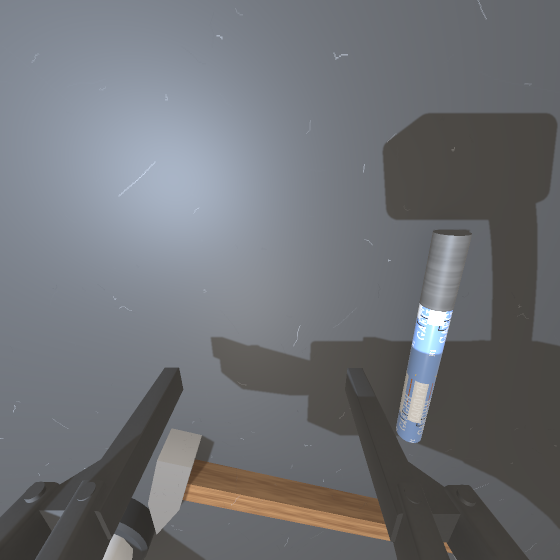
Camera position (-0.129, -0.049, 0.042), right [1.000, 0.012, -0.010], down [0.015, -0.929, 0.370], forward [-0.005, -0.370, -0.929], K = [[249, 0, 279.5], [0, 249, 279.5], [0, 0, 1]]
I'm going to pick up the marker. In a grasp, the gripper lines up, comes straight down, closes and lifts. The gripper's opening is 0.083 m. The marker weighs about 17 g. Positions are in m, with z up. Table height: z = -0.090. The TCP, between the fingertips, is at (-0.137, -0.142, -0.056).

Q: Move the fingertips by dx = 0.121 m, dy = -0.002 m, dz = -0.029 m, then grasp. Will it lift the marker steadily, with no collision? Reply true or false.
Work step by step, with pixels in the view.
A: Open fingertips: (396, 349) and (533, 349)
Their height above the table: 0.005 m
Way in: clear.
The fingers overlap it by 0.011 m from their tips.
Width at the pads: 0.015 m
Once gripped, the pads press on it head-on.
Weight: about 17 g
Center of mass: (426, 348), 0.003 m horizontally from the middle of where it's gripped
The pads can hold that.
Answer: true

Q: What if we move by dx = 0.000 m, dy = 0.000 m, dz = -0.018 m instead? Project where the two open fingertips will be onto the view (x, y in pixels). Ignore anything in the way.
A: (193, 356) and (338, 356)

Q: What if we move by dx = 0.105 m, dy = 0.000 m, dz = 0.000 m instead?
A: (389, 382) and (557, 382)

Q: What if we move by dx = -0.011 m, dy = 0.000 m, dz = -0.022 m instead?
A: (176, 350) and (317, 350)

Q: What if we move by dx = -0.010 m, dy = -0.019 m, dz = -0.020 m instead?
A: (181, 379) and (317, 379)

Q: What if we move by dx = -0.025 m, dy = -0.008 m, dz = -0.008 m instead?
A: (142, 380) and (294, 380)

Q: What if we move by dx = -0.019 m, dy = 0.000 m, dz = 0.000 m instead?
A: (144, 378) and (308, 378)
